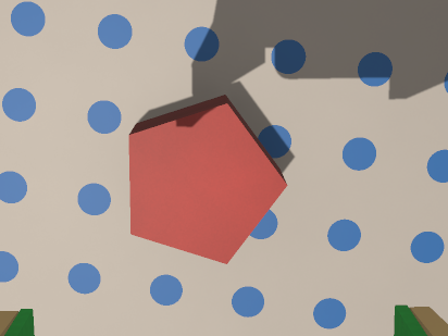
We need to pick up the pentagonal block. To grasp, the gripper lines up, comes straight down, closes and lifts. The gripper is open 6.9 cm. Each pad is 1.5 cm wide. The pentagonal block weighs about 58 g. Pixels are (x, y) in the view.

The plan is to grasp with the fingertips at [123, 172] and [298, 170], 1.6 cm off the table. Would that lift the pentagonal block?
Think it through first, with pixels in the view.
Way in: clear.
The fingers overlap it by 0.8 cm from their tips.
Width at the pads: 5.9 cm
Once gripped, the pads press on it head-on.
Weight: about 58 g
Center of mass: [200, 176], 0.3 cm horizontally from the middle of where it's gripped
The pads can hold that.
Answer: Yes.
